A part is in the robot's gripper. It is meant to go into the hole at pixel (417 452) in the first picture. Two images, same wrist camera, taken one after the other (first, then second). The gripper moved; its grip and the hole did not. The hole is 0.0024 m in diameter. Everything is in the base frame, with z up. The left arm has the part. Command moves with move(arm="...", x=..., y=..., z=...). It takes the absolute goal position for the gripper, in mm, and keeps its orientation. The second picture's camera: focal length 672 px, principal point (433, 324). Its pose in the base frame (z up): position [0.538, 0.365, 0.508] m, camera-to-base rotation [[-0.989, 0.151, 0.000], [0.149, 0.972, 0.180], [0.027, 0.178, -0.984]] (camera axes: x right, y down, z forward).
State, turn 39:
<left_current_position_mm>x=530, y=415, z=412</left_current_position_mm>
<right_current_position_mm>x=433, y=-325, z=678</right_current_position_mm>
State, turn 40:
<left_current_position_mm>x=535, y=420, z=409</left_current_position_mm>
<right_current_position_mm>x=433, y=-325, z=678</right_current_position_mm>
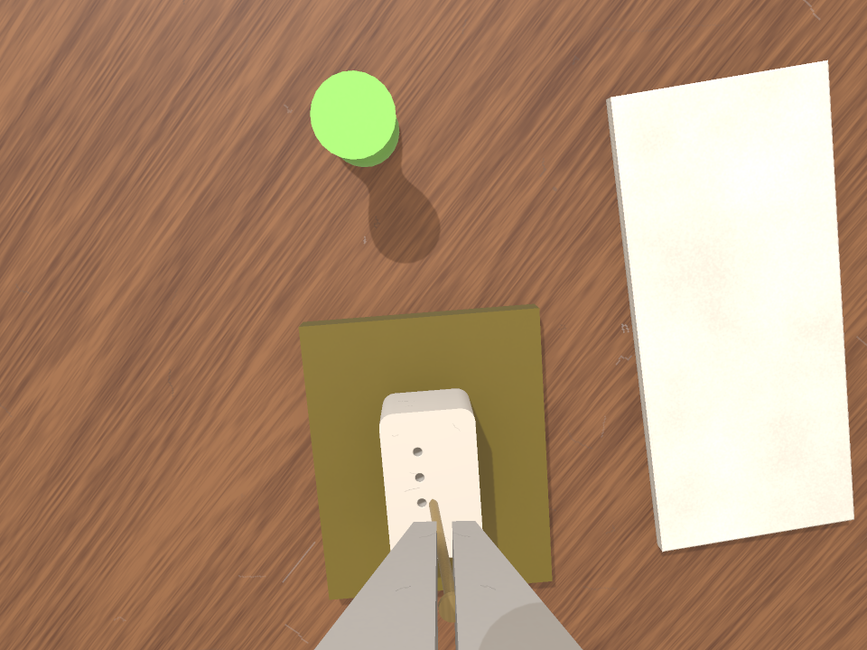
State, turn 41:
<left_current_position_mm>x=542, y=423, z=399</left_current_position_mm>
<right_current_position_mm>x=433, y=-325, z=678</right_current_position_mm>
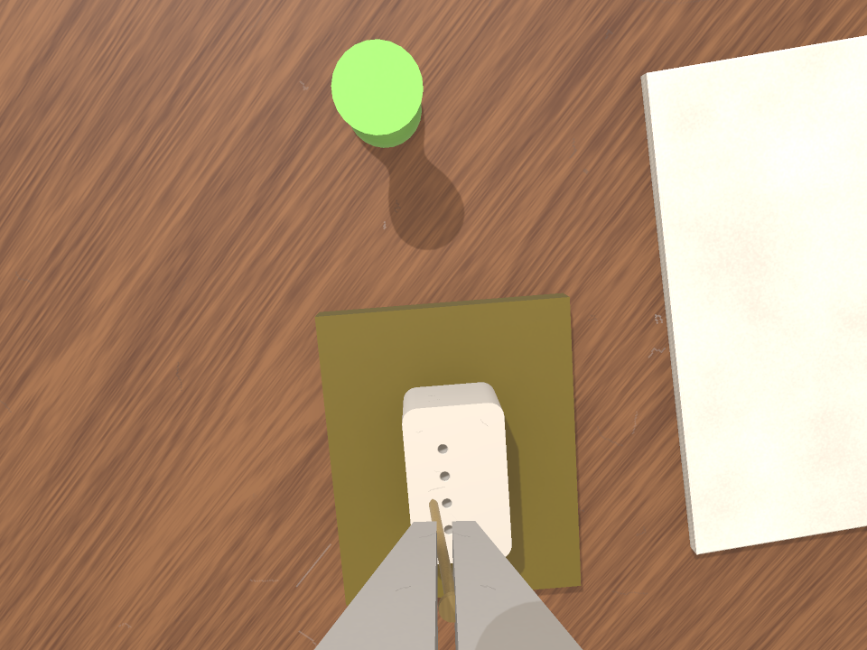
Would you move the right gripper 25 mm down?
move(arm="right", x=433, y=-325, z=653)
